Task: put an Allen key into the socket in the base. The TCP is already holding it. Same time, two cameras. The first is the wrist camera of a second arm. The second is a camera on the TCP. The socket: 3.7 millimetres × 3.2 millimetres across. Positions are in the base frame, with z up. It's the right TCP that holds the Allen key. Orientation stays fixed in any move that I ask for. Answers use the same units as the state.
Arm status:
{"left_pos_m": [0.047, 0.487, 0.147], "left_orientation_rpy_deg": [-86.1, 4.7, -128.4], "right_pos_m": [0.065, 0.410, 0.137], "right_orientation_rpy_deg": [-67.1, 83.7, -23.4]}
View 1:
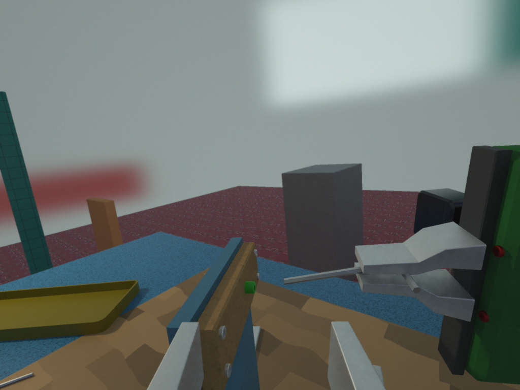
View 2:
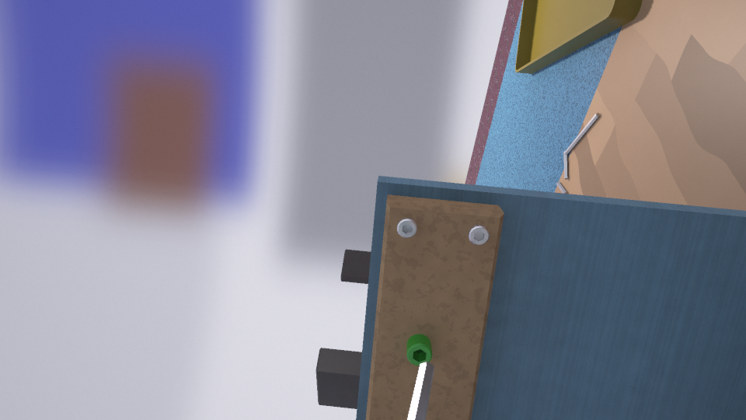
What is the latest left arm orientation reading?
[-86.1, 4.7, -128.4]

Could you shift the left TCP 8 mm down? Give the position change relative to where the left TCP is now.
[0.000, 0.000, -0.008]
